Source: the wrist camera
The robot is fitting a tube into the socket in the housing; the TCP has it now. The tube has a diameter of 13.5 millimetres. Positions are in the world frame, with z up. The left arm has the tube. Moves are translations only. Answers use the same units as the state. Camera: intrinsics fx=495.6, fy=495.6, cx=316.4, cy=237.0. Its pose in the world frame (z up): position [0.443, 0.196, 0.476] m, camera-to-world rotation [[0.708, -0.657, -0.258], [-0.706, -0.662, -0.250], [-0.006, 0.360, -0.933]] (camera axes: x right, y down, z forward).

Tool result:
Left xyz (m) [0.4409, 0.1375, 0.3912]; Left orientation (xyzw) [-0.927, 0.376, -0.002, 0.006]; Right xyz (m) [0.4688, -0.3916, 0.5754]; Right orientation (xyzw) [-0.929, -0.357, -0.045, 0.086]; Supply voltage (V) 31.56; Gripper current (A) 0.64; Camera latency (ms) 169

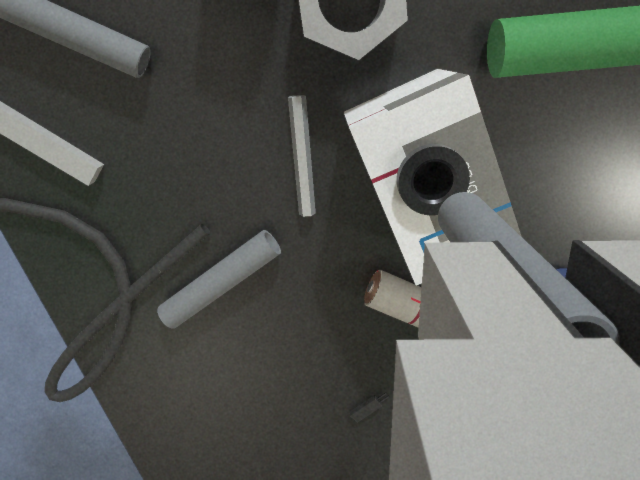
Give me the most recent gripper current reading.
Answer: 0.64 A

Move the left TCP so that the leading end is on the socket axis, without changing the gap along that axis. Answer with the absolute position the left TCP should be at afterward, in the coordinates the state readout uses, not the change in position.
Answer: [0.4409, 0.1375, 0.3912]

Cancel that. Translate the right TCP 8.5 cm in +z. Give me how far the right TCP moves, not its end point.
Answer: [0.0000, 0.0000, 0.0850]
